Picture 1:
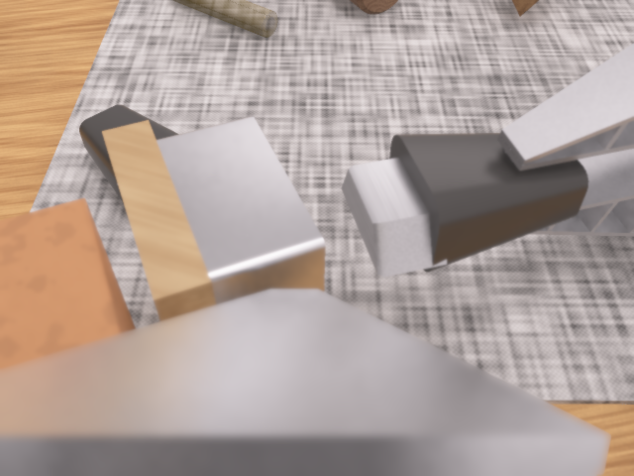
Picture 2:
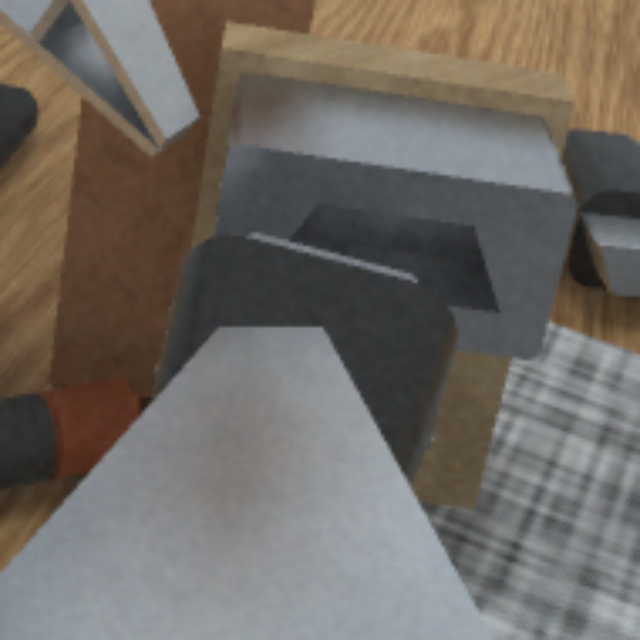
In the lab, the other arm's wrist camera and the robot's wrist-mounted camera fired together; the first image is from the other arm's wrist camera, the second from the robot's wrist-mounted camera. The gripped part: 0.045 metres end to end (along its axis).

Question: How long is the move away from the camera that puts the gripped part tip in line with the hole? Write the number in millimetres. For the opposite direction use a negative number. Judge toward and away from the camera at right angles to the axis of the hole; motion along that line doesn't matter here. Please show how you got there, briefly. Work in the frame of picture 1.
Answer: Picture 1: leading end at (359, 212), hole at (286, 210)
Picture 2: leading end at (323, 292), hole at (388, 255)
Let g be the gap along the axis, d the offset away from picture 1's camera, and s the offset downward in picture 1
s ≈ 4.6 mm
In picture 1 it looks 13.9 mm out along the axis: 0.97 g - 0.23 d = 13.9
In picture 2 it looks 3.2 mm out along the axis: 0.5 g + 0.78 d + 0.38 s = 3.2
Solving: g = 12.8 mm, d = -6.4 mm
So: 6.4
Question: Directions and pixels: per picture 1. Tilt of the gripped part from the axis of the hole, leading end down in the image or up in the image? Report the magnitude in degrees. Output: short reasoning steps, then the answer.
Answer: Leading end at (359, 212)
30 mm back along its center line: (496, 186)
If it were straight, that would be at (485, 173)
The difference has a component of 15.6 px down in the image
At about 4.73 px/mm, that's 15.6 / 4.73 = 3.3 mm
Its back end leans asin(3.3 / 30) = 6° that way, so its leading end points up in the image
So: up, 6°
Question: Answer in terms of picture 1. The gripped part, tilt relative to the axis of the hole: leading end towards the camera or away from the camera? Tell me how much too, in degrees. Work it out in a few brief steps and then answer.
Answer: Leading end at (359, 212)
30 mm back along its center line: (496, 186)
If it were straight, that would be at (485, 173)
The difference has a component of 8.2 px towards the camera
At about 2.61 px/mm, that's 8.2 / 2.61 = 3.1 mm
Its back end leans asin(3.1 / 30) = 6° that way, so its leading end points away from the camera
So: away, 6°
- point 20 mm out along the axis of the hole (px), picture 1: (373, 184)
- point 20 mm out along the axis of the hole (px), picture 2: (397, 358)
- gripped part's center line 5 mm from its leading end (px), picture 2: (315, 318)
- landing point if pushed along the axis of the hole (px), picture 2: (323, 232)
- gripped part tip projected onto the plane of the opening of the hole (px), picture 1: (300, 230)
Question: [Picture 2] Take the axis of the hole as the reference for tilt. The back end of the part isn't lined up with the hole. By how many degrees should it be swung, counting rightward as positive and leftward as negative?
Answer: +8°
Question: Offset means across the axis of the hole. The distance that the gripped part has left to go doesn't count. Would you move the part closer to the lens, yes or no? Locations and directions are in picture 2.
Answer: No
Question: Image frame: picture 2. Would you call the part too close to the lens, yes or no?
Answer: Yes
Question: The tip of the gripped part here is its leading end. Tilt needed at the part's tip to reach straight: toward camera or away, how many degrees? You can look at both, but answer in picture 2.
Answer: Toward, 2°
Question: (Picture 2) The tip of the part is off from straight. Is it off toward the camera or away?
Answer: away
